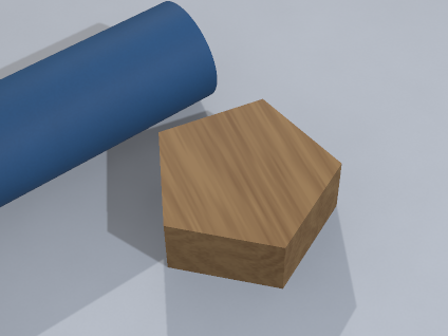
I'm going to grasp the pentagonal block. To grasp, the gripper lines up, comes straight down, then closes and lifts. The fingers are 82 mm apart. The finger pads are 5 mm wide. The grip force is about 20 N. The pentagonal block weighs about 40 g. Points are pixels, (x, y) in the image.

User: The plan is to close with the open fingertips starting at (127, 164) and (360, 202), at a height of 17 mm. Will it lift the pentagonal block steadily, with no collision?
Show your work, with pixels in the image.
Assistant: Way in: clear.
The fingers overlap it by 7 mm from their tips.
Width at the pads: 59 mm
Once gripped, the pads press on it about 20° from head-on.
Weight: about 40 g
Center of mass: (242, 192), 0 mm horizontally from the middle of where it's gripped
The pads can hold that.
Answer: Yes.
